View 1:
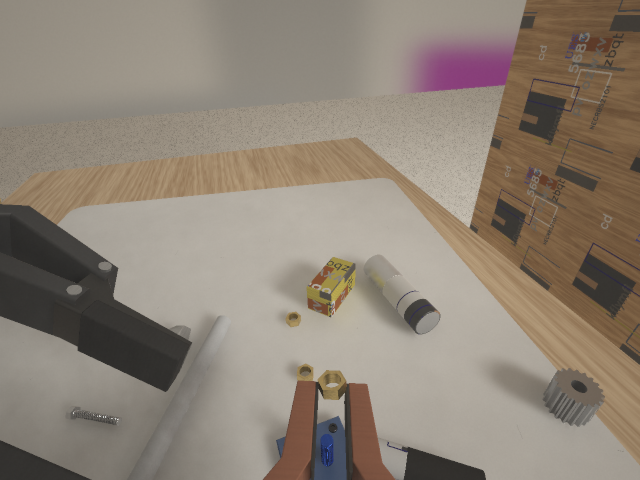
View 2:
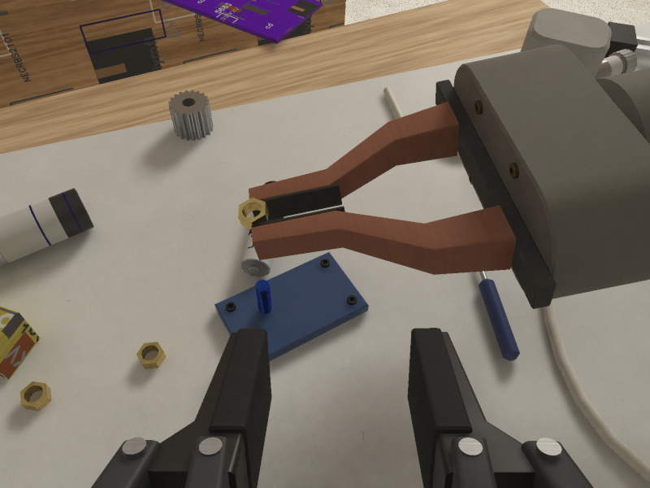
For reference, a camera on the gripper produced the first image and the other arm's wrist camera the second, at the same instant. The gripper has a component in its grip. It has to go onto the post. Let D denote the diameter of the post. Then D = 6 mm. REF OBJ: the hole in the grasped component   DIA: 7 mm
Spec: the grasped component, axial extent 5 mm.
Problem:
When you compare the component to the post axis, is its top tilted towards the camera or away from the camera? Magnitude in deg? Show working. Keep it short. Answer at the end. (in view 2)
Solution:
If it were straight, the component would be seen about 41° from end-on
It's seen about 38° from end-on
Its top leans 41 - 38 = 3° towards the camera, so its leading end points away from the camera
Answer: 3° towards
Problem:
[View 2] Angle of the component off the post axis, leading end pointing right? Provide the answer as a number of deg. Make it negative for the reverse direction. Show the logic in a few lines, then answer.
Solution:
Leading end at (255, 218)
10 mm back along its center line: (248, 201)
If it were straight, that would be at (253, 199)
The difference has a component of 5.1 px left
At about 2.93 px/mm, that's 5.1 / 2.93 = 1.7 mm
Its top leans asin(1.7 / 10) = 10° that way, so its leading end points right
Answer: 10
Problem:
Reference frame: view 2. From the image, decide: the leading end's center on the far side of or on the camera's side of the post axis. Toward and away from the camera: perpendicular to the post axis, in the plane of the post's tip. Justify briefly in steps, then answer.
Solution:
View 2: leading end at (255, 218), post at (262, 285)
View 1: leading end at (332, 389), post at (326, 440)
Let g be the gap along the axis, d the offset away from view 2's camera, and s the offset to the right in view 2
s ≈ 0.3 mm
In view 2 it looks 24.1 mm out along the axis: 0.55 g + 0.83 d = 24.1
In view 1 it looks 3.1 mm across the axis (right is positive): 1.0 d - 0.04 s = 3.1
Solving: g = 39.1 mm, d = 3.1 mm
Answer: far side
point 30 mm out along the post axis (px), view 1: (325, 402)
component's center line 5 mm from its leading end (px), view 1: (331, 380)
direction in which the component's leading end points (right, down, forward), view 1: [0.08, 0.91, 0.40]
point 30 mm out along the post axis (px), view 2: (257, 240)
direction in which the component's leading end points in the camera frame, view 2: [0.14, 0.53, 0.83]
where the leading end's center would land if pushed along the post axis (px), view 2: (262, 278)
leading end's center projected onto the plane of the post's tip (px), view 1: (333, 440)
